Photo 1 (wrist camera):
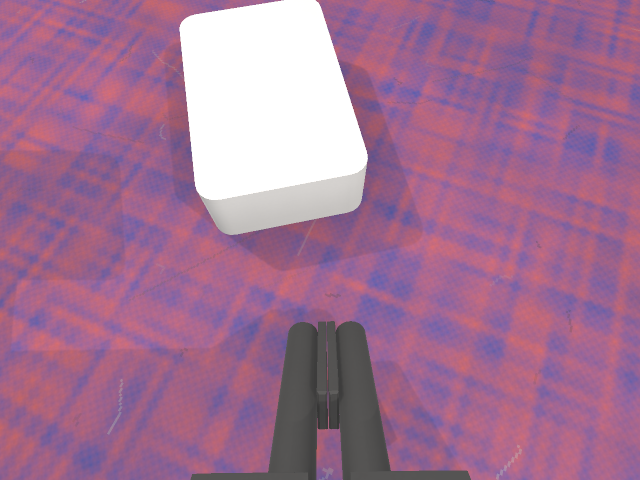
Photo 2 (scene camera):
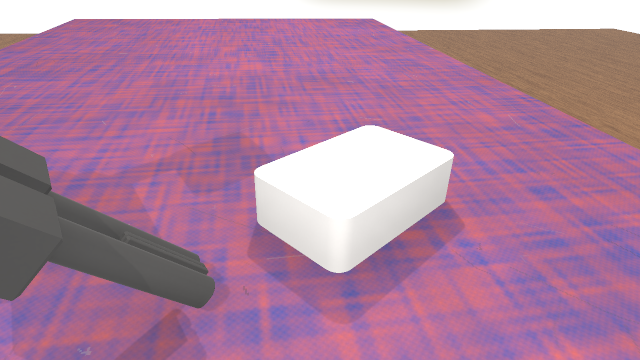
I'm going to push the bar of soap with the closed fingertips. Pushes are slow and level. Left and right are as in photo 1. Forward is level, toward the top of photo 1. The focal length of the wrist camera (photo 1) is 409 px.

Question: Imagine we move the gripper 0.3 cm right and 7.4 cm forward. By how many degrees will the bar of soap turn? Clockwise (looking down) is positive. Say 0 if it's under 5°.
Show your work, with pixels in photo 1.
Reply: The push goes from (326, 336) to (333, 129).
In photo 1, it goes mostly up.
The center of mass is at (269, 110).
The push's line passes right of the center of mass.
Pushing up, right of the center of mass, turns it counterclockwise.
Answer: -17

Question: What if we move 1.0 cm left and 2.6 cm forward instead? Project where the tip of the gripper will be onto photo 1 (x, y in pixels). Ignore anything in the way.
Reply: (293, 253)

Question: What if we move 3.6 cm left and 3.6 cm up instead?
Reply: (154, 302)
